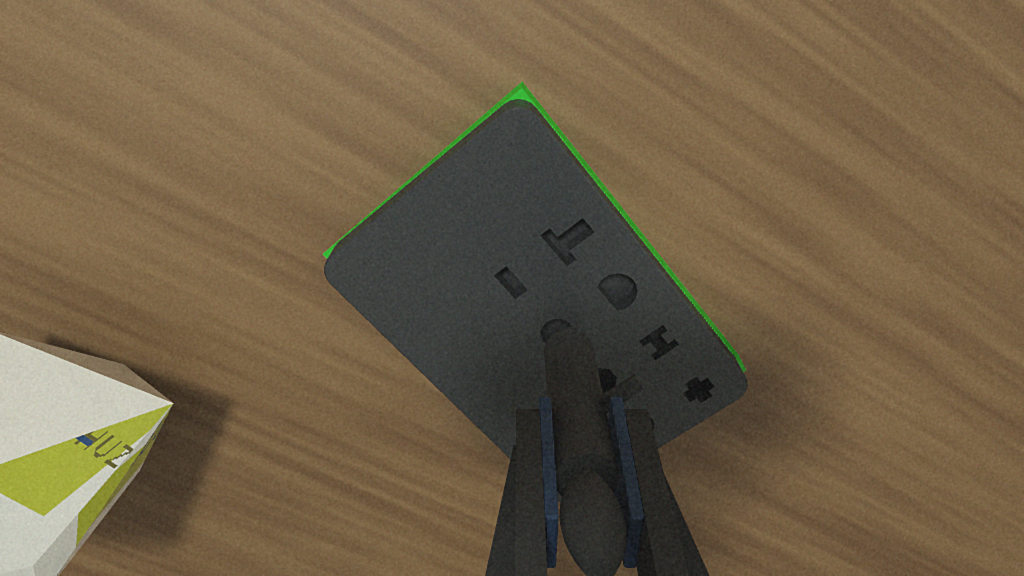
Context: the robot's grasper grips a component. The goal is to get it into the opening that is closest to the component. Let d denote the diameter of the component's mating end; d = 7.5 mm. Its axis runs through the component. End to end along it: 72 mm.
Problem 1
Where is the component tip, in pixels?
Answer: [567, 339]

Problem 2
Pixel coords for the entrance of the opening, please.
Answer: [557, 334]

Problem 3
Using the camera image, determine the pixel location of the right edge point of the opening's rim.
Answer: [573, 332]

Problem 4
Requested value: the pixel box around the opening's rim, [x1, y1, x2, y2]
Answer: [541, 319, 573, 347]

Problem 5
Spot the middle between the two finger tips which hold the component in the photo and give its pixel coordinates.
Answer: [578, 421]

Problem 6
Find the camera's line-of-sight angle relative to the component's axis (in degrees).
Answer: 30°

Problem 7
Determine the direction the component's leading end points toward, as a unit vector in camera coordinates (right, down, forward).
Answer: [0.00, -0.43, 0.90]

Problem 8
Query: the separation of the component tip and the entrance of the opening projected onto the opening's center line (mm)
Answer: 3.0 mm

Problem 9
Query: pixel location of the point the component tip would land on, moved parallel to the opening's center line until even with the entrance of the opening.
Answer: [566, 333]

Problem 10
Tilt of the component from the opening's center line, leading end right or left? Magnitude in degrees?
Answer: 0°
